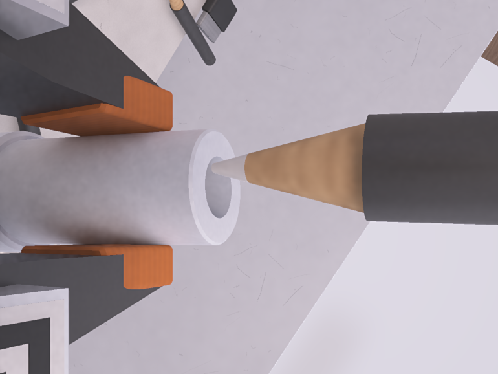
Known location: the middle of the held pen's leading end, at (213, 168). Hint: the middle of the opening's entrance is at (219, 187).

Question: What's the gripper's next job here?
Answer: Swing the held pen's rear end 2.0° up in the image, pivoting on its leading end. Shift the held pen 2 mm down in the image and 27 mm away from the camera. Then guide it straight in.
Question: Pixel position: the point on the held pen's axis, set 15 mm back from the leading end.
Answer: (365, 168)
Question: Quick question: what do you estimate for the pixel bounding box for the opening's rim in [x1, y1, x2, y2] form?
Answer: [205, 156, 231, 218]
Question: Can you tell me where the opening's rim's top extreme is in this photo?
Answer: (217, 156)
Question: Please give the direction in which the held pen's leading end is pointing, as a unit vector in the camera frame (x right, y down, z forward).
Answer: [-0.97, -0.04, 0.24]
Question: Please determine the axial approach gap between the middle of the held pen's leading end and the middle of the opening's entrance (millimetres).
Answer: 12 mm
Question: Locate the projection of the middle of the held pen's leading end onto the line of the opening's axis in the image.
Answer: (290, 185)
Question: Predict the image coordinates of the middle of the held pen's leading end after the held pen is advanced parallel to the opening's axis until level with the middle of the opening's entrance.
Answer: (106, 172)
